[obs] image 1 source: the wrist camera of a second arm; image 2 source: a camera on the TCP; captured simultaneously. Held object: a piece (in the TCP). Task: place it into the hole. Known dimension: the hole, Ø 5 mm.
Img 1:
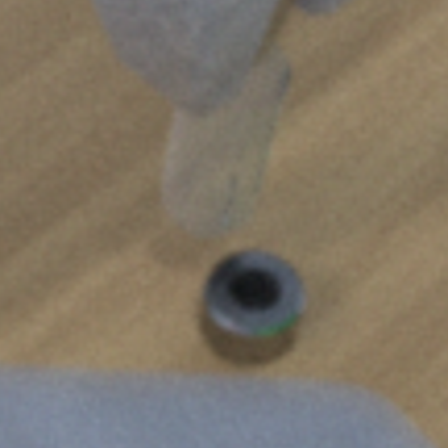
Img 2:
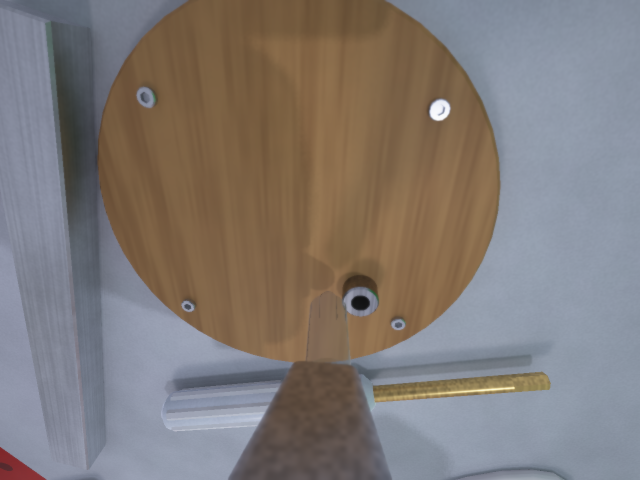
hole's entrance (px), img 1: (254, 289)
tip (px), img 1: (201, 224)
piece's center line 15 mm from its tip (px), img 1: (223, 131)
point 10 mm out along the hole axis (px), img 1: (266, 226)
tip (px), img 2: (328, 296)
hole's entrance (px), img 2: (360, 303)
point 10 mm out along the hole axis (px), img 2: (361, 330)
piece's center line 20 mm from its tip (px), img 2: (327, 358)
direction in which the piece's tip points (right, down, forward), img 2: [0.02, -0.46, 0.89]
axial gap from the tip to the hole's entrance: 0.3 mm
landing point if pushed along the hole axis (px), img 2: (328, 295)
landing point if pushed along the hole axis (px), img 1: (201, 226)
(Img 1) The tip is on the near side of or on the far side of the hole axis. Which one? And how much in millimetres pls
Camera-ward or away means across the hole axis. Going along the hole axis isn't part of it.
far side, 6.2 mm
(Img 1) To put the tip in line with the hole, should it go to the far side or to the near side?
near side
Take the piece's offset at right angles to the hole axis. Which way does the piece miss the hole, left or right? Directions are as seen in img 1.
left
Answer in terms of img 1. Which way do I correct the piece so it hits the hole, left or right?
right
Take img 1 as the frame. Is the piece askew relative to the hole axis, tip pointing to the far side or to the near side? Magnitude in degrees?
far side, 2 deg
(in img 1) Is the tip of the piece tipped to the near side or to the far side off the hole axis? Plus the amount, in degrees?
far side, 2 deg
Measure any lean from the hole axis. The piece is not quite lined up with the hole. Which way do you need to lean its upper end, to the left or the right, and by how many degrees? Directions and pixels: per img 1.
To the left, 3°
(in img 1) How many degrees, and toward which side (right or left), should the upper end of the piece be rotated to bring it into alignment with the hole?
3° to the left
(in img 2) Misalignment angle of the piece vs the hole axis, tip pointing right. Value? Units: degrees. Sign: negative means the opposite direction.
-4
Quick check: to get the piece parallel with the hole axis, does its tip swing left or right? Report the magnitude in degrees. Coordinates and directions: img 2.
right, 4 deg
